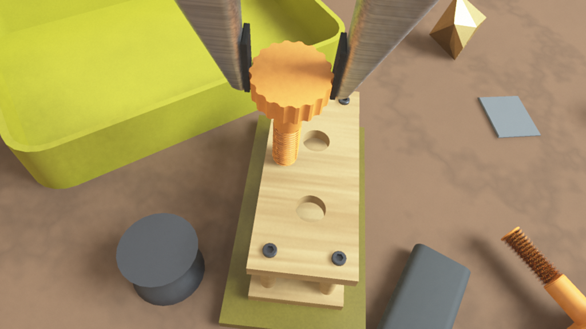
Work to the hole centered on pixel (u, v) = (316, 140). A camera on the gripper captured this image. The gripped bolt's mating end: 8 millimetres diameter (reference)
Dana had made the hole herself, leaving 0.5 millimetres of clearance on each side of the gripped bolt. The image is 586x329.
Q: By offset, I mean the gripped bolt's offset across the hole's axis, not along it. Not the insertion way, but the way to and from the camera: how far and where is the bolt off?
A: 8 mm too close to the camera
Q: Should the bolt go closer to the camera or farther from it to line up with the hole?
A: Farther
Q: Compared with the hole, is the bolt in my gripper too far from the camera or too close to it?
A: It's too close to the camera.
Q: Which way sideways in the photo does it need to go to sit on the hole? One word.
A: right
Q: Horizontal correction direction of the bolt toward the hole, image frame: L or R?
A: R
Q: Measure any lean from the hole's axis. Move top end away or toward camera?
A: away
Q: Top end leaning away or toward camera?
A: toward
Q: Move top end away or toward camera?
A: away
